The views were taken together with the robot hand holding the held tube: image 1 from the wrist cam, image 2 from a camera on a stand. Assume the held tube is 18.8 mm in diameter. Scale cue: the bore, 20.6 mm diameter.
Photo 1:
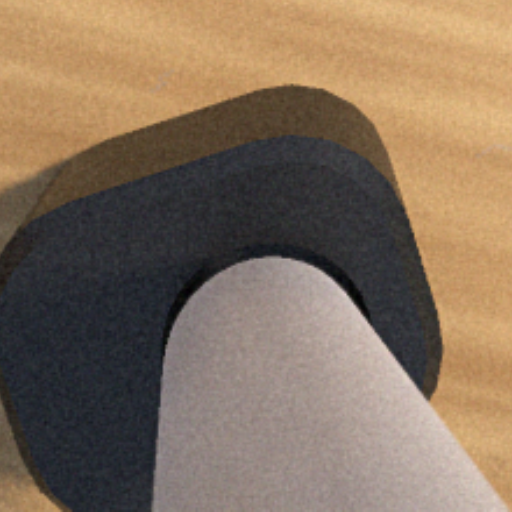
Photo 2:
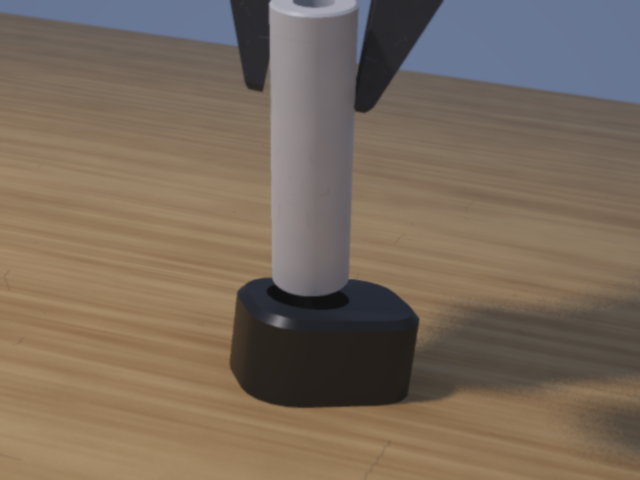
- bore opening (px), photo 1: (268, 346)
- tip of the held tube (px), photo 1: (267, 364)
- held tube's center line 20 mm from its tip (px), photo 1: (290, 444)
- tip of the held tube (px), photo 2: (310, 275)
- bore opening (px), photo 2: (308, 295)
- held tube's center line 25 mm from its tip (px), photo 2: (311, 183)
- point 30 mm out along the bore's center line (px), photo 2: (322, 176)
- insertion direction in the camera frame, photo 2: [-0.12, 0.96, 0.26]
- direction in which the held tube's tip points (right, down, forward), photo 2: [-0.02, 0.87, 0.49]
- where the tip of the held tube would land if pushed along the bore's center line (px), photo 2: (307, 297)
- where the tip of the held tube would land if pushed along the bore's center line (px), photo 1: (268, 333)
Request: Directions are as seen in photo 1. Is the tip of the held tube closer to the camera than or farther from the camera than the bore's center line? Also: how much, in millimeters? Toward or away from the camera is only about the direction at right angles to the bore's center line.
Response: 1.3 mm closer
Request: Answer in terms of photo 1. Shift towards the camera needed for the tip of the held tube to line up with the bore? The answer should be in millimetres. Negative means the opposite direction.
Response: -1.3
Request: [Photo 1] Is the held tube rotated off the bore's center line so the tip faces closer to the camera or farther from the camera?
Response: farther
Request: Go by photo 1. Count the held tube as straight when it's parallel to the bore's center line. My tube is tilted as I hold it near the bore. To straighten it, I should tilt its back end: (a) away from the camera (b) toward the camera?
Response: a
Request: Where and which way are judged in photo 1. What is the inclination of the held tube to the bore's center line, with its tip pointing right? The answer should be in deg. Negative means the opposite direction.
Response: -5
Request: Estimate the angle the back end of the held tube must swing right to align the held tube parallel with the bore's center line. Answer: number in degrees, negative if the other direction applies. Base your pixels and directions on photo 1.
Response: -5
